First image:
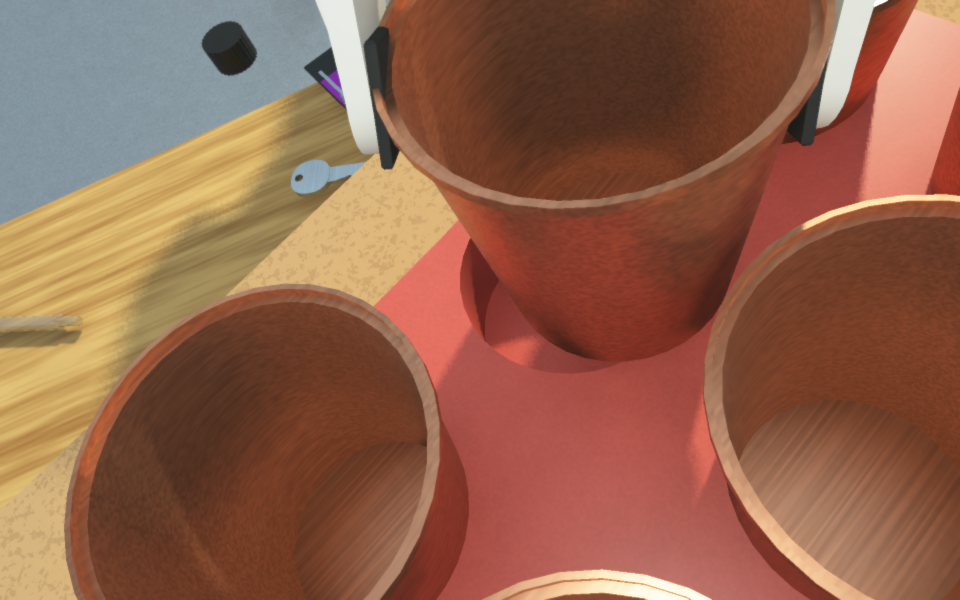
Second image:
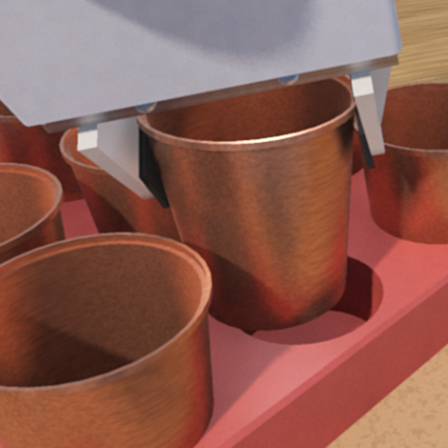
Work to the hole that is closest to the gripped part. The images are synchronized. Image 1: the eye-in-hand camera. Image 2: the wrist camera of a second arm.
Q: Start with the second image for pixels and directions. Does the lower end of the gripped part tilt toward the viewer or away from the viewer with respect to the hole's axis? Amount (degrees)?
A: 0.1 degrees toward

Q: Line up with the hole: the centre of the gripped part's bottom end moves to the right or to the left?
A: right

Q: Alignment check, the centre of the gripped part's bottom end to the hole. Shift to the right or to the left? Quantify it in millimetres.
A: 9.7 mm right

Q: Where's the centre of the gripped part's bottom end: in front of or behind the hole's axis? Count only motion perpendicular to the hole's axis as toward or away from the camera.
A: behind

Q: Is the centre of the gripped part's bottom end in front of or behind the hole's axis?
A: behind
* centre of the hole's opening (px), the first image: (571, 266)
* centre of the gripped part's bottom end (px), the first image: (617, 260)
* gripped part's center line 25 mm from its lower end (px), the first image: (608, 191)
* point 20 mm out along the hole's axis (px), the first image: (559, 214)
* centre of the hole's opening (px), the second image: (305, 294)
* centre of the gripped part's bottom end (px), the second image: (274, 285)
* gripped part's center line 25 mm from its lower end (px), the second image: (265, 218)
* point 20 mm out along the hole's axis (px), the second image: (299, 242)
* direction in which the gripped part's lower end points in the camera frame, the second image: [0.02, 0.85, 0.53]
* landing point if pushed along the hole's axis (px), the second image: (275, 293)
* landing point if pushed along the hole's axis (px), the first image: (618, 267)

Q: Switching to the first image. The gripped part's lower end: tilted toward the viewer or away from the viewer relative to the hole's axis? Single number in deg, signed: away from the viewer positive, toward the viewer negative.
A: 0.1
